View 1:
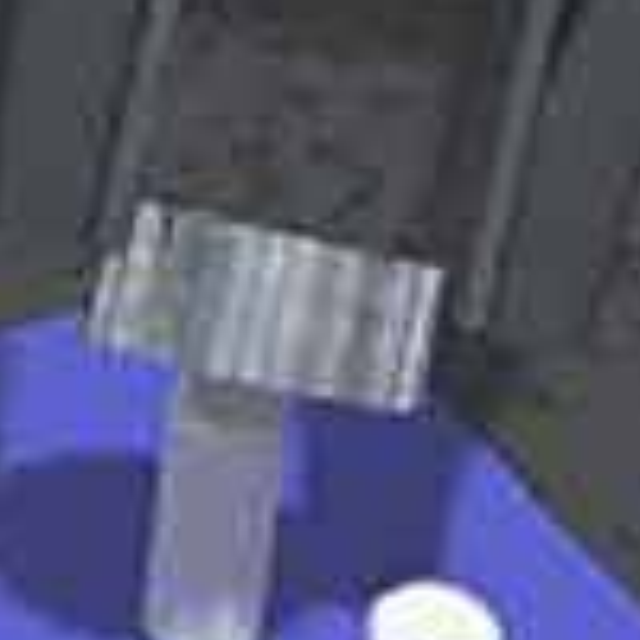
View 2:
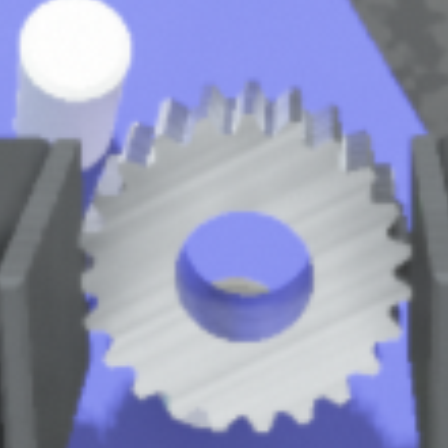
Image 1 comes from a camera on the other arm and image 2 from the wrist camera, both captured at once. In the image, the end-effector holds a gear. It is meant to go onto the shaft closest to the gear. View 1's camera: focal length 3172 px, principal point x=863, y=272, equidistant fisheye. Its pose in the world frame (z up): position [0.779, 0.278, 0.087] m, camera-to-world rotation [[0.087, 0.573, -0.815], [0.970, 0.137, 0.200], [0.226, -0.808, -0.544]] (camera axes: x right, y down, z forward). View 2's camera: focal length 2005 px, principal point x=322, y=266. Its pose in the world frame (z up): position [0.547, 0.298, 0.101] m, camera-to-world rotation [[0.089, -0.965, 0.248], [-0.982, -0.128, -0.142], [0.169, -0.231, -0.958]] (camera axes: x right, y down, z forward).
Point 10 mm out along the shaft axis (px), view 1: x=246, y=293
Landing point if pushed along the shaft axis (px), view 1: x=236, y=449
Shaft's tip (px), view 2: x=238, y=328
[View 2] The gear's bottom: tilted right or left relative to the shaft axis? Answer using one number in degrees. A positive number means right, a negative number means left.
7.9
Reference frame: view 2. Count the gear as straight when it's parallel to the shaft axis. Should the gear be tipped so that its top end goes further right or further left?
right
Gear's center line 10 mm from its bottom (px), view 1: x=276, y=241
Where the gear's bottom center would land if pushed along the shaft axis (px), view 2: x=236, y=254
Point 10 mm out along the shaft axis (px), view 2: x=254, y=303
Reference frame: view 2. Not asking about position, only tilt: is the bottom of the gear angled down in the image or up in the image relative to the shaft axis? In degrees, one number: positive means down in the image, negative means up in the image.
-33.2
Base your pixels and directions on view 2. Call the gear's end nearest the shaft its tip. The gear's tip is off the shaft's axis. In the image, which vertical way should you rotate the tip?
Down
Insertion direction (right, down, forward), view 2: [-0.17, 0.23, 0.96]
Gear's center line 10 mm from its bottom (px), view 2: x=244, y=275
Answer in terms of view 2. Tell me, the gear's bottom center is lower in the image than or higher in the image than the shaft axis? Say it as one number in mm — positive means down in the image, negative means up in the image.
-6.4
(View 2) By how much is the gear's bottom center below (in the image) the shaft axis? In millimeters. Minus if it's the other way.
-6.4
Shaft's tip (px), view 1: x=232, y=397
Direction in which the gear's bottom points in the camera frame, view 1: [-0.22, 0.97, -0.02]
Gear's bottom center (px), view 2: x=248, y=233
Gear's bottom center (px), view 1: x=247, y=372
